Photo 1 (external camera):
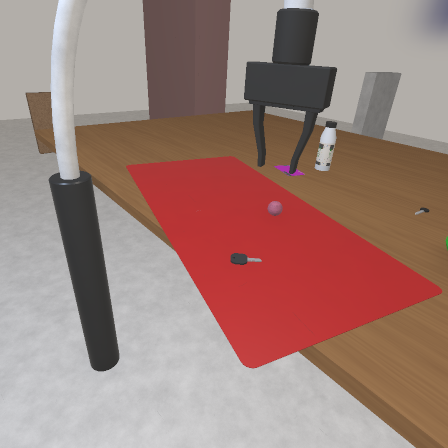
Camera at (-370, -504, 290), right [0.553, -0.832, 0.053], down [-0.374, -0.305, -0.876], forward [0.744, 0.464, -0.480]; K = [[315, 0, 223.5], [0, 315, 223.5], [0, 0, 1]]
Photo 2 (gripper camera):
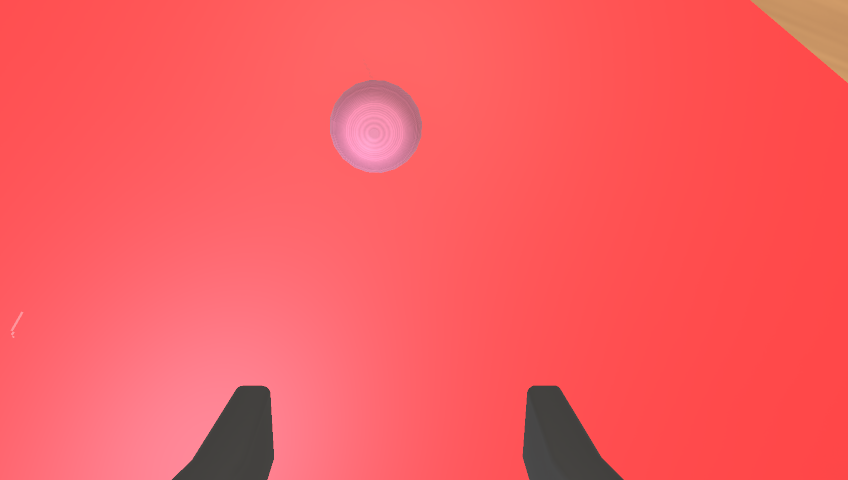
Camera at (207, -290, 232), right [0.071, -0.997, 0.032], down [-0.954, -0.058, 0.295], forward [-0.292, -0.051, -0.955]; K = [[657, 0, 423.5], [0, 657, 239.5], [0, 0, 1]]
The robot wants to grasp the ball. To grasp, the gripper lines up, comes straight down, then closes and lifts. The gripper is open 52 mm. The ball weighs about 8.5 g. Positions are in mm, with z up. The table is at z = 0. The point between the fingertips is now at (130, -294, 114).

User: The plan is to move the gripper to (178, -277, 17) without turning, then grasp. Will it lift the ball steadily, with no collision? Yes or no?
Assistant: Yes

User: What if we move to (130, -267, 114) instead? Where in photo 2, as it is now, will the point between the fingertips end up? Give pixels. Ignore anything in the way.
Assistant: (264, 419)

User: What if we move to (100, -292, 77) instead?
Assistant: (384, 444)
